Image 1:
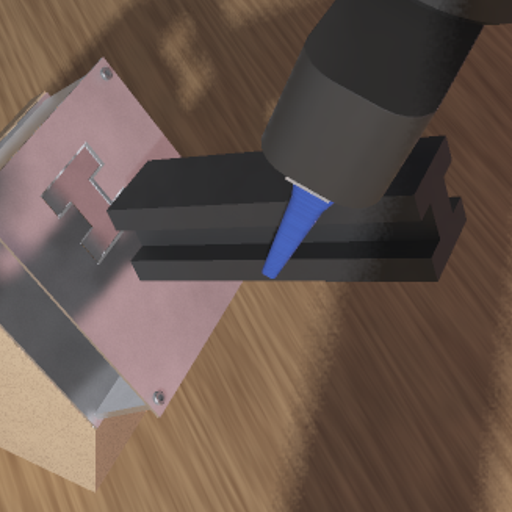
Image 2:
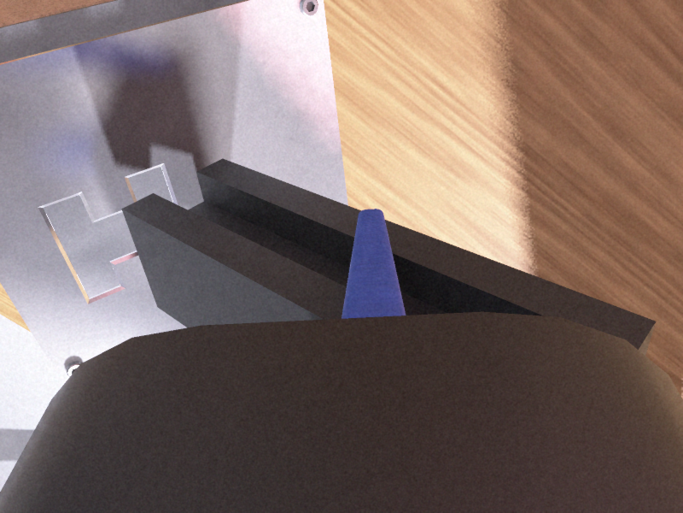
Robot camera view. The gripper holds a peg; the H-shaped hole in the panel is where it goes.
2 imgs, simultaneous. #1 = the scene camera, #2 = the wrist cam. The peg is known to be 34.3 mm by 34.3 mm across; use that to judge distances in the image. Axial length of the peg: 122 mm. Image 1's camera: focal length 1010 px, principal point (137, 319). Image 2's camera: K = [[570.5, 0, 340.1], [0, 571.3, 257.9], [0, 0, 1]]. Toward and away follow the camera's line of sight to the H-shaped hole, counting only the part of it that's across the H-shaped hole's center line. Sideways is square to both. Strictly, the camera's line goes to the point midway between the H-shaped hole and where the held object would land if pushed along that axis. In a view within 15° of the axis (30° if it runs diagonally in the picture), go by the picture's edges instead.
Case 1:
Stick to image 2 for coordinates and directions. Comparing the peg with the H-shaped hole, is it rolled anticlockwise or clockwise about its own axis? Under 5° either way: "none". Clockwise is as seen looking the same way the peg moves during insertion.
none
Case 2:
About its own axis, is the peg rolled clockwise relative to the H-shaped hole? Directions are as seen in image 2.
Yes
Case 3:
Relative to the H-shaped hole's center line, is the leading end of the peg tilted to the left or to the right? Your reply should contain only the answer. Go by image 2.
Left
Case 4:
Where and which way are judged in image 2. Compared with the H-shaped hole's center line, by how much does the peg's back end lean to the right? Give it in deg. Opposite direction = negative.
+17.1
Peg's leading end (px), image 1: (143, 220)
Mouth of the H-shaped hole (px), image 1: (92, 202)
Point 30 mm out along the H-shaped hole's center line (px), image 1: (140, 180)
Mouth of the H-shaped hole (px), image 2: (125, 235)
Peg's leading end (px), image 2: (190, 232)
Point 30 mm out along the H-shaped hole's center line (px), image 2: (152, 285)
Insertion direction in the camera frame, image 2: [-0.52, -0.48, 0.71]
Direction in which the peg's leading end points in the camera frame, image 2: [-0.74, -0.34, 0.58]
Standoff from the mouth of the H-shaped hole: 15 mm
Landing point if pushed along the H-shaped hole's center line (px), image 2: (174, 211)
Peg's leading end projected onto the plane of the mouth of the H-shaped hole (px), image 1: (119, 230)
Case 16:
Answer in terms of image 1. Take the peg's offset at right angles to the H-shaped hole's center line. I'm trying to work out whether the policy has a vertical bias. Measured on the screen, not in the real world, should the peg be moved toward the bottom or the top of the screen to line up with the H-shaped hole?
Top
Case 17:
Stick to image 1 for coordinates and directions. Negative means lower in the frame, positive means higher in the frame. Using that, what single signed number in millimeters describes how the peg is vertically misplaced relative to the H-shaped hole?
-15 mm
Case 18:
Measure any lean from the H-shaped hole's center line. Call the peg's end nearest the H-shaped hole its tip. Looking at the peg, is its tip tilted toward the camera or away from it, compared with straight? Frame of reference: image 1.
toward
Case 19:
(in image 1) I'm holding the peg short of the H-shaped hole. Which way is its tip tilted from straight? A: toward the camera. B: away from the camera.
A
